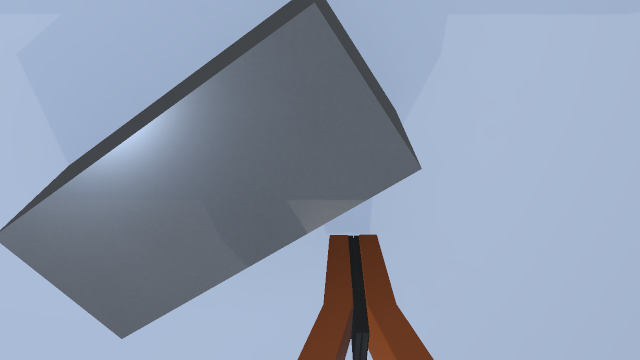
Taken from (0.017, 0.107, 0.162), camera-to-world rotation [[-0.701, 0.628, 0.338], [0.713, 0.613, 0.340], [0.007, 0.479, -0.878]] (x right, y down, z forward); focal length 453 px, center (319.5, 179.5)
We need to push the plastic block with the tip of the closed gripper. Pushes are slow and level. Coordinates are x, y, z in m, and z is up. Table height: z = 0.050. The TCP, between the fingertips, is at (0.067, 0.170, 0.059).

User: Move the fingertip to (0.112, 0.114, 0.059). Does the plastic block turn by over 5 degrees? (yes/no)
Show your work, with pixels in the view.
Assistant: The push goes from (352, 252) to (93, 231).
In the view, it goes mostly left.
The center of mass is at (215, 166). Projected to the push's height, it's at (221, 152).
The push's line passes below the center of mass.
Pushing left, below the center of mass, turns it clockwise.
Answer: yes
